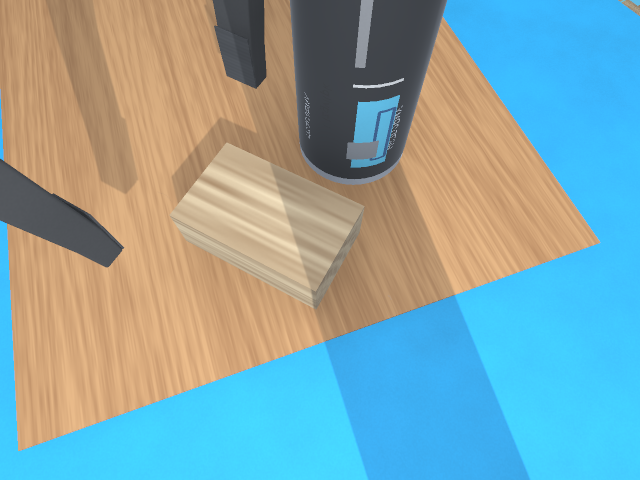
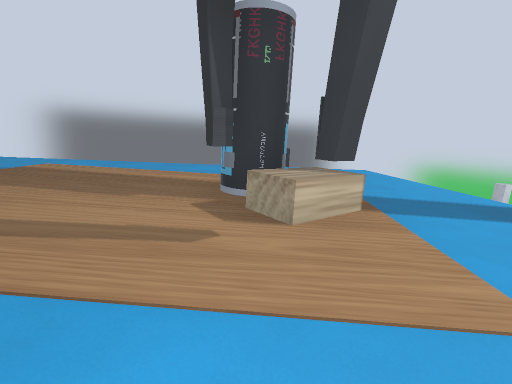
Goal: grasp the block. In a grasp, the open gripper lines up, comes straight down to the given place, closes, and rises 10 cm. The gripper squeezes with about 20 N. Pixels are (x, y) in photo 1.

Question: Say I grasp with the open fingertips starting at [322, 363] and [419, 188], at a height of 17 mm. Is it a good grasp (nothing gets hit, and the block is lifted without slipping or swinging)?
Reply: No
